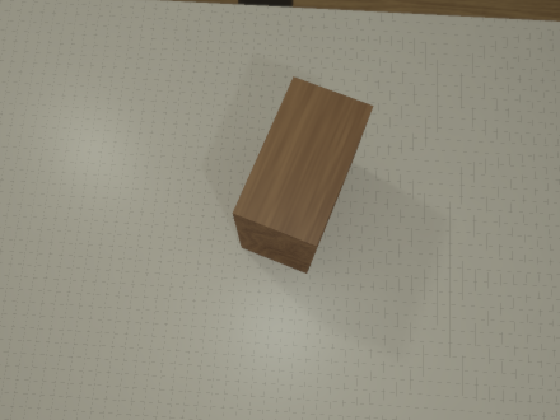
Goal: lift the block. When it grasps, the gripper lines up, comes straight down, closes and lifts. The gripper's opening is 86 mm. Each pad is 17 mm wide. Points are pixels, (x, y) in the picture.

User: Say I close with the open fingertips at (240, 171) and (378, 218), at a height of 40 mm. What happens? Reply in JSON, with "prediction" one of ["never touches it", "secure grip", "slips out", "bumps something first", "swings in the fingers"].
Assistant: {"prediction": "secure grip"}
